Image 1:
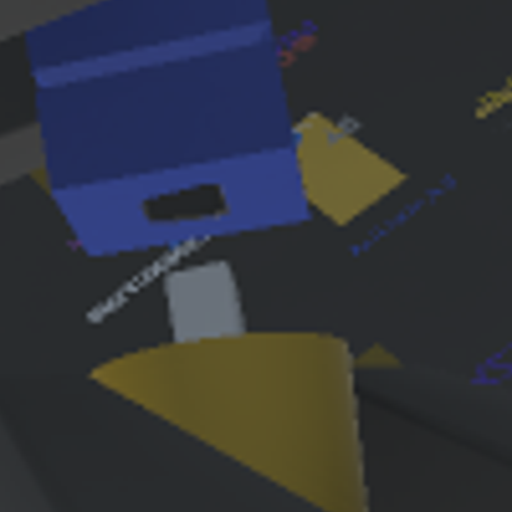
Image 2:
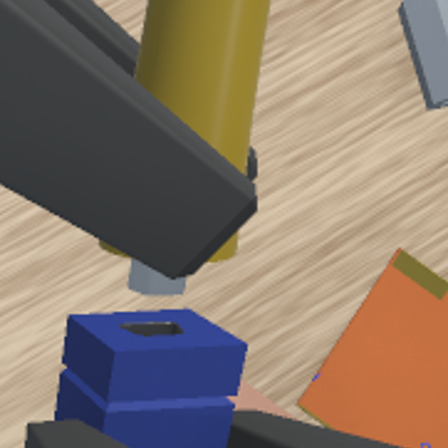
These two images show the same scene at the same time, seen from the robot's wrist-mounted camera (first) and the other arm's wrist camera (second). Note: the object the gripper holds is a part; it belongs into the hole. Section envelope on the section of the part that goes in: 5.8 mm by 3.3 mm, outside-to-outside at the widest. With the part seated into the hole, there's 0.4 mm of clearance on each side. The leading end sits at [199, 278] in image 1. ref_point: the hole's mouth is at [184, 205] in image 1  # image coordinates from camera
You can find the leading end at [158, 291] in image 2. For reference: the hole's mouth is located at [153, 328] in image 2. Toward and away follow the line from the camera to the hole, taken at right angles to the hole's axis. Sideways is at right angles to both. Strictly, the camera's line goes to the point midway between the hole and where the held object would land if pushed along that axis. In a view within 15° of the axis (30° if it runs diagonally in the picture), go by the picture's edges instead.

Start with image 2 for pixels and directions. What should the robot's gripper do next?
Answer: It's lined up and straight, so push it straight in.
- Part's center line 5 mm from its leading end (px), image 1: [215, 365]
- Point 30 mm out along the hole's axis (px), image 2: [202, 44]
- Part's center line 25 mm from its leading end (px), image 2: [199, 51]
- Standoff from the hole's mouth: 4.4 mm
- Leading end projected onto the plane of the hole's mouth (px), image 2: [152, 328]
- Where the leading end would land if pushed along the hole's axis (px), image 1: [186, 204]
